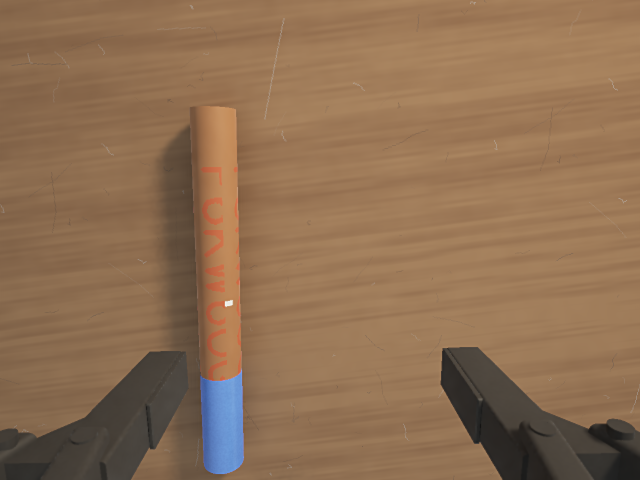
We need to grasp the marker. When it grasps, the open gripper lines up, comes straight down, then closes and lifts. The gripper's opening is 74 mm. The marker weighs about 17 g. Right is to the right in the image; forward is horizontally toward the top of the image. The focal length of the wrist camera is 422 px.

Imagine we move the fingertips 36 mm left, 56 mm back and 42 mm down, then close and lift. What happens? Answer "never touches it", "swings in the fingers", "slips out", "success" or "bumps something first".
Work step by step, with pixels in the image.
Open fingertips: (136, 447) and (316, 444)
Their height above the table: 8 mm
Way in: clear.
The fingers overlap it by 8 mm from their tips.
Width at the pads: 15 mm
Once gripped, the pads press on it about 5° from head-on.
Weight: about 17 g
Center of mass: (218, 299), 63 mm horizontally from the middle of where it's gripped
The pads can hold that.
Answer: success

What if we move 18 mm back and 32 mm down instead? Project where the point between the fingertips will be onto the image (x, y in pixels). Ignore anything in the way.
(314, 371)

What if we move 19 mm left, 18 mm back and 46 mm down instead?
(268, 354)

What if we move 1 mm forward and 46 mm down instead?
(314, 311)

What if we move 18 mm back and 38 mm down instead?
(314, 362)
